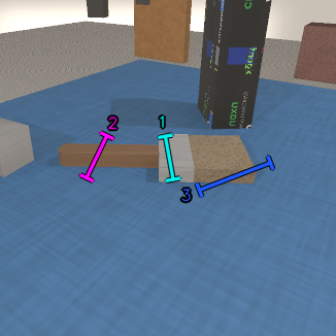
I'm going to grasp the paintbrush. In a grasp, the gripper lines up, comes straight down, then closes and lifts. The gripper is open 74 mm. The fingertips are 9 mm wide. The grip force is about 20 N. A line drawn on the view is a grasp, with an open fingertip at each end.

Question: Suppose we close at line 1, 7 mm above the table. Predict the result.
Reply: It's held firmly, and lifts cleanly.
